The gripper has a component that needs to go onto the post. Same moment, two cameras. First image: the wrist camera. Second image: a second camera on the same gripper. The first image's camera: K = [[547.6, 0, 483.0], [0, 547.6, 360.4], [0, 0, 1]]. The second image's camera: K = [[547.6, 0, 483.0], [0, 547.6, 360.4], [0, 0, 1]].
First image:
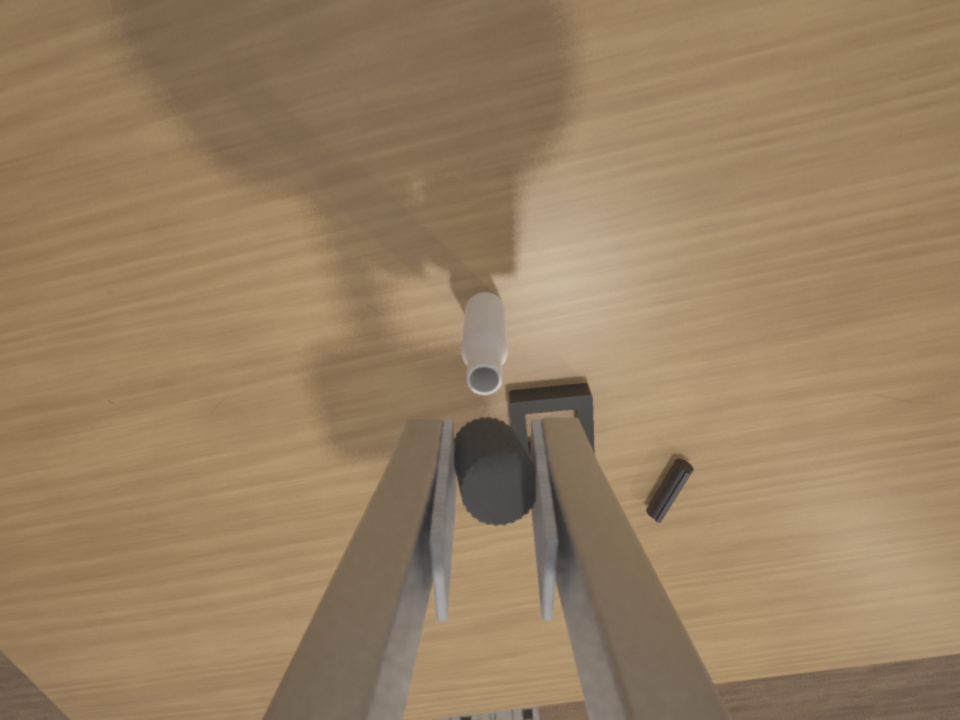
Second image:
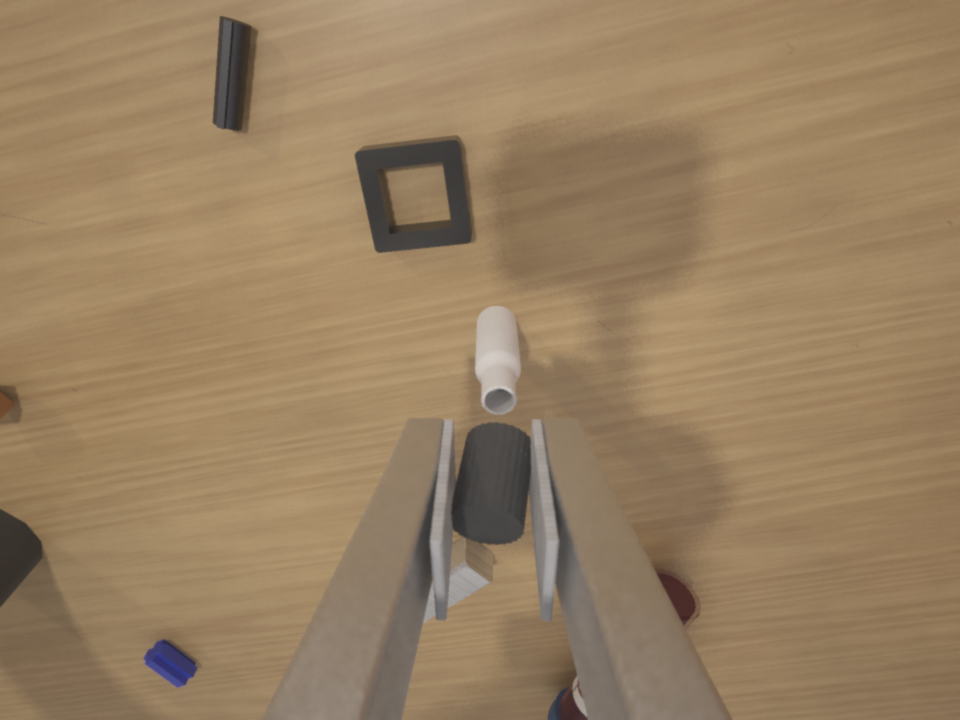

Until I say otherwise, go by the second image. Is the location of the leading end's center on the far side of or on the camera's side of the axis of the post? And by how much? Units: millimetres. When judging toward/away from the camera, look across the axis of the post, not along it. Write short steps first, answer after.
The second image: leading end at (499, 443), post at (499, 400)
The first image: leading end at (485, 448), post at (484, 379)
Let g be the gap along the axis, d the offset away from the second image's camera, and s the offset to the right in the second image
s ≈ -0.2 mm
In the second image it looks 11.0 mm out along the axis: 0.57 g + 0.82 d = 11.0
In the first image it looks 17.8 mm out along the axis: 0.5 g - 0.86 d + 0.05 s = 17.8
Solving: g = 26.7 mm, d = -5.2 mm
Final answer: Camera's side, 5.2 mm

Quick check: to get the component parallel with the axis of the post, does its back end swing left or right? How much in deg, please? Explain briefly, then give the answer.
Leading end at (499, 443)
20 mm back along its center line: (487, 513)
If it were straight, that would be at (501, 500)
The difference has a component of 14.2 px left
At about 4.38 px/mm, that's 14.2 / 4.38 = 3.2 mm
Its back end leans asin(3.2 / 20) = 9° that way, so its leading end points right
Final answer: Right, 9°

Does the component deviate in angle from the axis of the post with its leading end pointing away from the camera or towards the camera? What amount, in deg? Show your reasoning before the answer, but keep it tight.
If it were straight, the component would be seen about 39° from end-on
It's seen about 54° from end-on
Its back end leans 54 - 39 = 15° away from the camera, so its leading end points towards the camera
Final answer: Towards, 15°
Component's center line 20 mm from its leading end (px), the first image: (498, 482)
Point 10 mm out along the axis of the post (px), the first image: (484, 397)
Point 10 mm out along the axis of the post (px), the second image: (499, 420)
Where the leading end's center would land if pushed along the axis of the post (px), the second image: (498, 386)
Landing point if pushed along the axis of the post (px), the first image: (485, 394)

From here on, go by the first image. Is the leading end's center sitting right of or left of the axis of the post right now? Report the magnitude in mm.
Right, 0.5 mm
